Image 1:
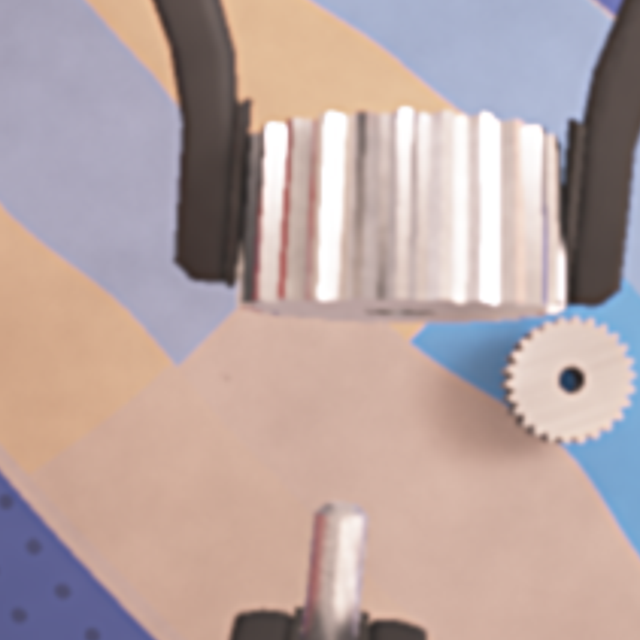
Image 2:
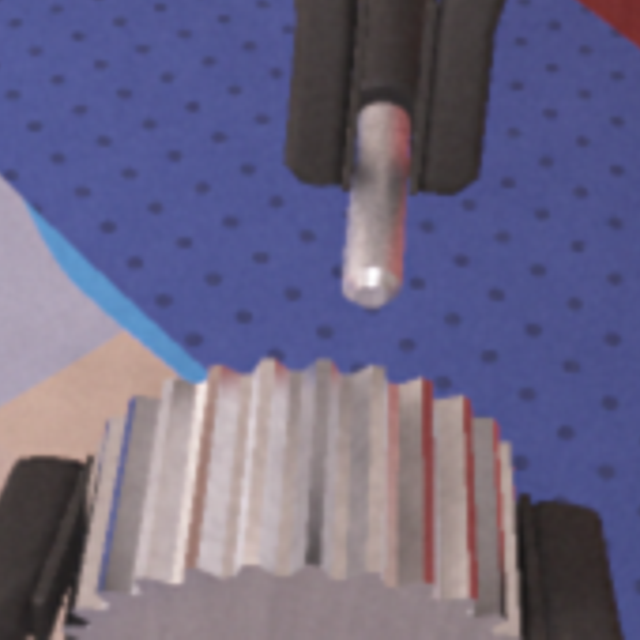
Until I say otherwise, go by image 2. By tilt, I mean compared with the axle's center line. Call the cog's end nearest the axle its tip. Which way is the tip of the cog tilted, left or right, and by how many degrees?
Left, 3 degrees

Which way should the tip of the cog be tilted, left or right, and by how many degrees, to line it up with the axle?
Right, 3 degrees

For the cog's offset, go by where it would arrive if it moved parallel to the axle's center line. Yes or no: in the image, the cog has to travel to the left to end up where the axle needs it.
No

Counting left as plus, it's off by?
4.4 mm

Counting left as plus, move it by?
-4.4 mm
